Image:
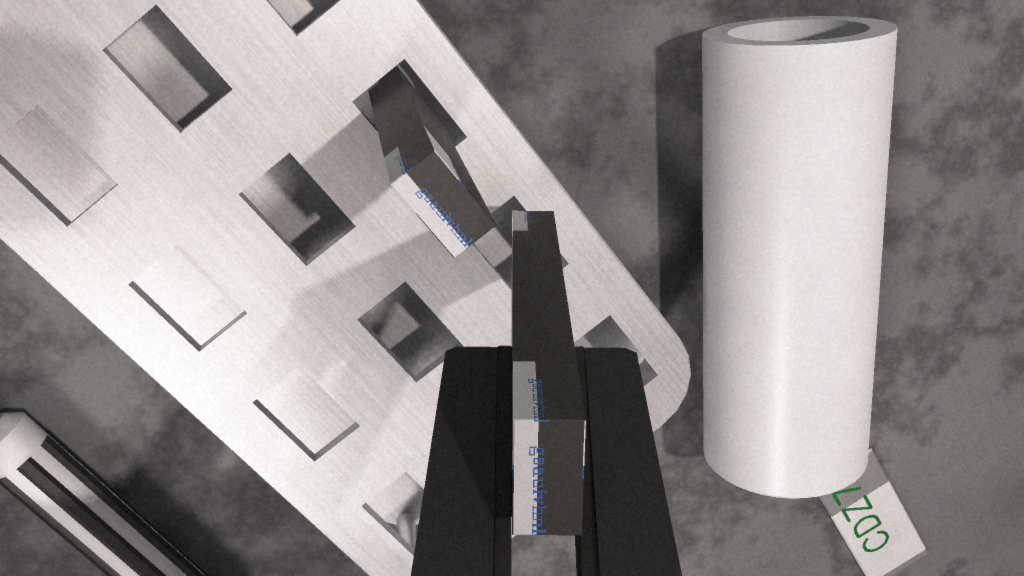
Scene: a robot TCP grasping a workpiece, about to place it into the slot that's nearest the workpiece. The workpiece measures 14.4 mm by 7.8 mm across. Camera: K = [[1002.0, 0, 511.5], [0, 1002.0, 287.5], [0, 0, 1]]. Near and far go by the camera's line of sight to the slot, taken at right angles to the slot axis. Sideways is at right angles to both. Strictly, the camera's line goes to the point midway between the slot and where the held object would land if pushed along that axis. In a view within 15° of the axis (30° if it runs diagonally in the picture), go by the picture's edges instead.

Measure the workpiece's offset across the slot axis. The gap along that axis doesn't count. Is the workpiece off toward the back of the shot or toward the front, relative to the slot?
Toward the front
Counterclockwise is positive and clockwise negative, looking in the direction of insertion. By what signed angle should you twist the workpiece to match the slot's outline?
+38°
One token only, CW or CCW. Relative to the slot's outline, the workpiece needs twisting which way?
CCW
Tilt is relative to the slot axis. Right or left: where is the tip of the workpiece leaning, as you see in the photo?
right
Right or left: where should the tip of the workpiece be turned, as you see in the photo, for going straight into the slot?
left
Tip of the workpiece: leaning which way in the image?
Right
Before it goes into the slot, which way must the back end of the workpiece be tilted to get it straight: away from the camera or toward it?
The back end must be tilted 6° away from the camera.
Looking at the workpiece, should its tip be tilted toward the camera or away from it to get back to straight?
toward
